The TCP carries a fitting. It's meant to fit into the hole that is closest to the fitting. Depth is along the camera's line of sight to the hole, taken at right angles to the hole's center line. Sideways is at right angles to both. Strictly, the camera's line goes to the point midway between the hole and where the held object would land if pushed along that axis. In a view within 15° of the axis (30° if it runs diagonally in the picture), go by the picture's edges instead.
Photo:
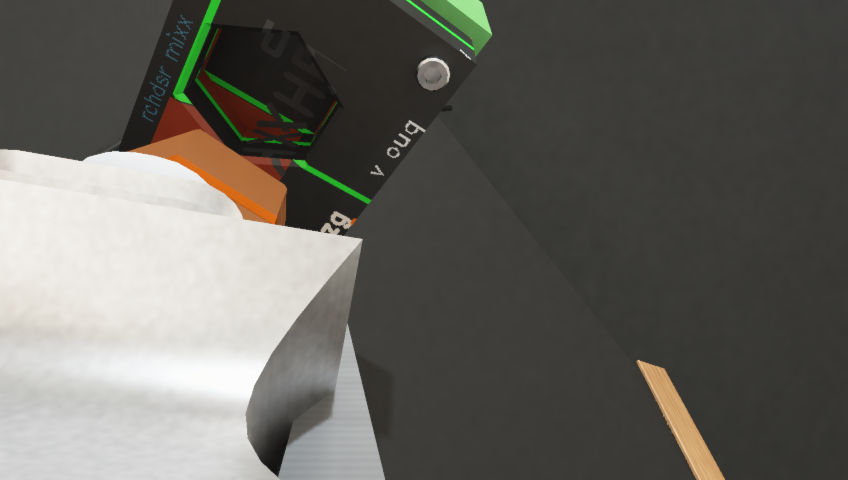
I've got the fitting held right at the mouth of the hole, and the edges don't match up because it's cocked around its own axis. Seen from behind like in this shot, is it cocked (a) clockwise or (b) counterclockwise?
b
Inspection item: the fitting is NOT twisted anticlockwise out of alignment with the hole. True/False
False
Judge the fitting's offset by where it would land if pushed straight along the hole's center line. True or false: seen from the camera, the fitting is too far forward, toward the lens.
False
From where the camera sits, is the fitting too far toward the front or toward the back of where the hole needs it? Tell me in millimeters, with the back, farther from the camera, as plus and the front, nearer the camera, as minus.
+5.6 mm
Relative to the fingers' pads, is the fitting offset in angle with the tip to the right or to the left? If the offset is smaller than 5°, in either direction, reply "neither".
neither
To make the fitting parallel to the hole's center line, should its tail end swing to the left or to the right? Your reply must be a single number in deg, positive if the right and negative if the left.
0
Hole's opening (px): (260, 102)
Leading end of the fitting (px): (205, 207)
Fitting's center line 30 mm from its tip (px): (109, 378)
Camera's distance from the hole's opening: 10.0 cm
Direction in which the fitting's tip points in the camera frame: [0.00, -0.63, 0.77]
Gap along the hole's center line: 25.8 mm
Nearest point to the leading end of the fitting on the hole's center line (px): (216, 179)
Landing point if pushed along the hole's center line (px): (251, 126)
